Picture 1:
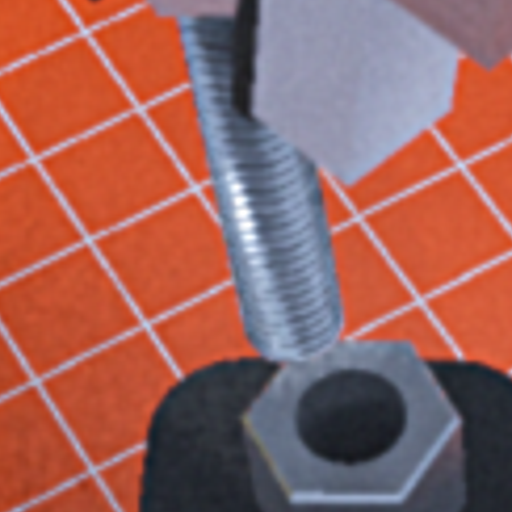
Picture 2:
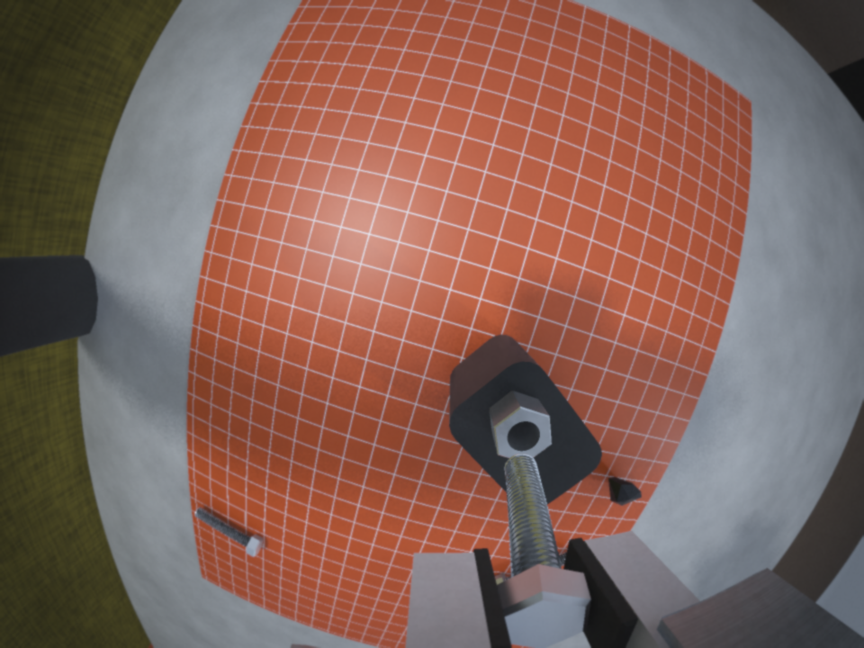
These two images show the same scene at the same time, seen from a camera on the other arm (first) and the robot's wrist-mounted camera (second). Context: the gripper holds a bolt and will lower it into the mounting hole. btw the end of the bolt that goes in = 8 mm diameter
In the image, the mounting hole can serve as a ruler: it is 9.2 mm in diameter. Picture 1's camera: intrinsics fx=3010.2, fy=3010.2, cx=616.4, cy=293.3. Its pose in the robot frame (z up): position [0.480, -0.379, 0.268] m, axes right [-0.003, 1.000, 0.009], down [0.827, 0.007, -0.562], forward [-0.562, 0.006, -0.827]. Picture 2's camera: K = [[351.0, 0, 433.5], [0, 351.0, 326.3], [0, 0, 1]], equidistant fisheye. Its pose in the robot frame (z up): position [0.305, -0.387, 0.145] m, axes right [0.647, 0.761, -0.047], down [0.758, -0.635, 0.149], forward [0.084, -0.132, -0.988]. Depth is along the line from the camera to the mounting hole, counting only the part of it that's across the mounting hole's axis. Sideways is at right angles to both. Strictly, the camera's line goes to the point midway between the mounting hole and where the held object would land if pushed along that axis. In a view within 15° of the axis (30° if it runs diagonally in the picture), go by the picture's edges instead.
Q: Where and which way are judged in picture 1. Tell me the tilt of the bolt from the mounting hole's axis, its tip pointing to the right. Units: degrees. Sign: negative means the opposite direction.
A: 2

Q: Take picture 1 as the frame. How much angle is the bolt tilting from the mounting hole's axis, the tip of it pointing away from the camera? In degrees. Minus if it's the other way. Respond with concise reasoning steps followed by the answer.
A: If it were straight, the bolt would be seen about 34° from end-on
It's seen about 40° from end-on
Its tail end leans 40 - 34 = 6° further from the camera, so its tip points nearer to the camera
Final answer: -6

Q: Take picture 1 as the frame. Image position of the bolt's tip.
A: (294, 326)

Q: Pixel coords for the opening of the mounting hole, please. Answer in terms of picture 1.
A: (350, 416)

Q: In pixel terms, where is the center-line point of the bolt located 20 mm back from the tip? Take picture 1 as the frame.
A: (261, 154)

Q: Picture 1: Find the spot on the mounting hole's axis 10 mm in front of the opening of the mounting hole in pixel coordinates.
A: (342, 349)

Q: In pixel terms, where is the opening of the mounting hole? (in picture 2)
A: (523, 436)

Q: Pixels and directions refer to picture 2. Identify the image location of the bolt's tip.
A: (520, 466)

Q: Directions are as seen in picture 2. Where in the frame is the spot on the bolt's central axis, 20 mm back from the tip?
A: (528, 516)

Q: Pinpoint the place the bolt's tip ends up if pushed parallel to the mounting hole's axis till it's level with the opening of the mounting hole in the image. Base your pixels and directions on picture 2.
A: (512, 443)

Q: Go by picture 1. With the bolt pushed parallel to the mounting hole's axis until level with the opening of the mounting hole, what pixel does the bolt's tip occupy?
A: (307, 412)

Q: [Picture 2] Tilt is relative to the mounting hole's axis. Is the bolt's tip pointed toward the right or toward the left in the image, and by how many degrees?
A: Toward the right, 4°

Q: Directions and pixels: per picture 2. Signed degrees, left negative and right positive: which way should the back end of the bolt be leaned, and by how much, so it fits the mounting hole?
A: +4°

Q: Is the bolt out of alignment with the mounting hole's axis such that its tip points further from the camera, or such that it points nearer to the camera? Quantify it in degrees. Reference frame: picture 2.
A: further, 4°

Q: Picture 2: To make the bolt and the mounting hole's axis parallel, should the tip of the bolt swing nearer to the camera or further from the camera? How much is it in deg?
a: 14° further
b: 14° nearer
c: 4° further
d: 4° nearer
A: d
